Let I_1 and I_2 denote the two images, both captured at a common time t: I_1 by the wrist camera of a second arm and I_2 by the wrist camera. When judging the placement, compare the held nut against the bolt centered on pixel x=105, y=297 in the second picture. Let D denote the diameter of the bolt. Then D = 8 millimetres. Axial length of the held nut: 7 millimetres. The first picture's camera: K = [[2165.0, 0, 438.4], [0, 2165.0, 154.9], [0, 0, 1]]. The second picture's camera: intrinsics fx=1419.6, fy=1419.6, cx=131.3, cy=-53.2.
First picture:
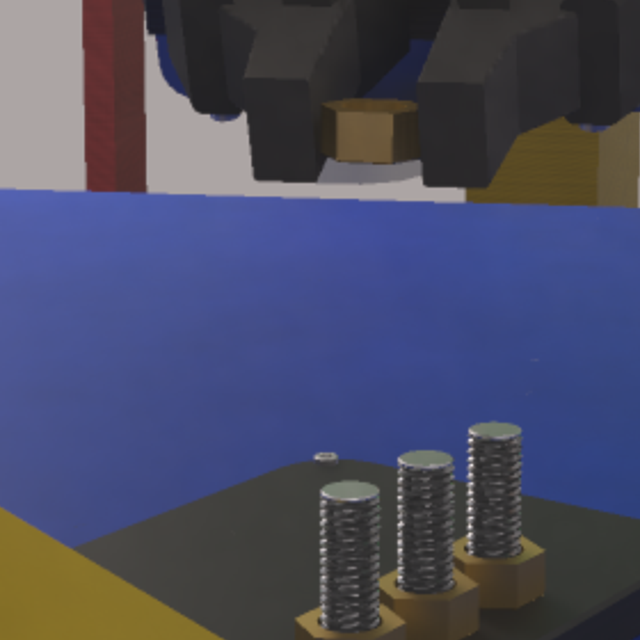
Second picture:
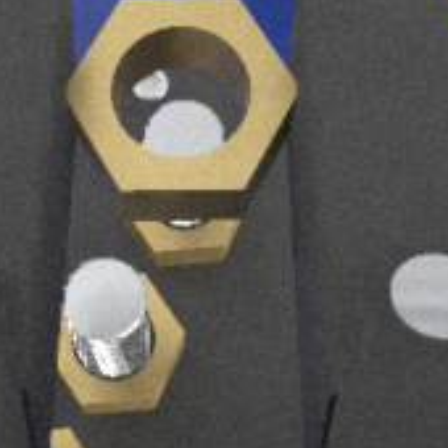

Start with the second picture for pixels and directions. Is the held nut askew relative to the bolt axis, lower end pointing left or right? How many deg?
right, 1°
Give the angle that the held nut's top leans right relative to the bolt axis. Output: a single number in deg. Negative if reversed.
-1
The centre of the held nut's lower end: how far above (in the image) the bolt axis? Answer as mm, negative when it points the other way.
1.6
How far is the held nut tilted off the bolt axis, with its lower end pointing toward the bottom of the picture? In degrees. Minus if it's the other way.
1
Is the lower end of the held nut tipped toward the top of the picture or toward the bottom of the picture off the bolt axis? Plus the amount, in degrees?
down, 1°
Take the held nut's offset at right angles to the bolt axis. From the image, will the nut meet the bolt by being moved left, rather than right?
Yes
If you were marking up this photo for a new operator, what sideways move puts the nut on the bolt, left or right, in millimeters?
Left, 7.1 mm
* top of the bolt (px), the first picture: [426, 457]
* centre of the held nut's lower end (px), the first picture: [373, 156]
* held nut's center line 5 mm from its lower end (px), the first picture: [373, 119]
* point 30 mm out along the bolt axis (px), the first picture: [427, 243]
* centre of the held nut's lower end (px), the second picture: [182, 127]
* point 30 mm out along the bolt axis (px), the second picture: [86, 204]
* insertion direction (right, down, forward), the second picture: [0.03, 0.45, 0.89]
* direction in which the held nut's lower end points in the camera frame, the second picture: [0.05, 0.46, 0.89]
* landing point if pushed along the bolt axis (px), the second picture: [181, 279]
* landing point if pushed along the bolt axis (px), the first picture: [372, 458]
